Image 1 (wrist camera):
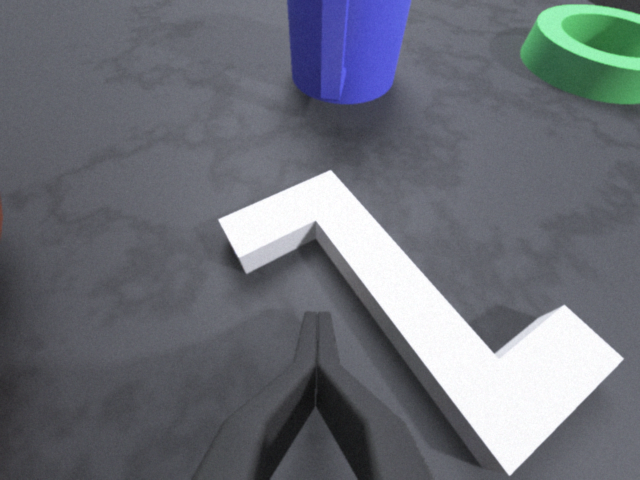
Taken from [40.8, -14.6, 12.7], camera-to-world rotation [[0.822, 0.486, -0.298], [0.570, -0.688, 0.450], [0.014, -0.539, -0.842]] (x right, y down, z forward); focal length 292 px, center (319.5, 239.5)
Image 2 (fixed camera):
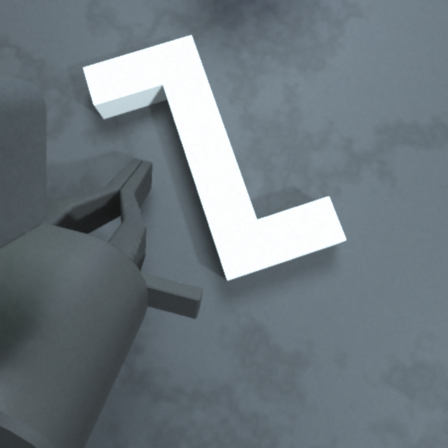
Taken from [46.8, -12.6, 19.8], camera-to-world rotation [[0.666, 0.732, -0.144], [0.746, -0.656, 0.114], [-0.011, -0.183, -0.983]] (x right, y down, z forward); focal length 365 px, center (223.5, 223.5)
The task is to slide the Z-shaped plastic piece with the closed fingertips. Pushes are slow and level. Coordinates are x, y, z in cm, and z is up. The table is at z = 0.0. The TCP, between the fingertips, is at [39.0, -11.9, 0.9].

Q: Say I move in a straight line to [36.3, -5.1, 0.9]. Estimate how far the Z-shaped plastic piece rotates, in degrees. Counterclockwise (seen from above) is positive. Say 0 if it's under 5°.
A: -19

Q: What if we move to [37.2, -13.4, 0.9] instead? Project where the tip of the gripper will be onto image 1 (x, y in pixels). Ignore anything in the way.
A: [257, 336]

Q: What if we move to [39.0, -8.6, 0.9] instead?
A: [359, 270]
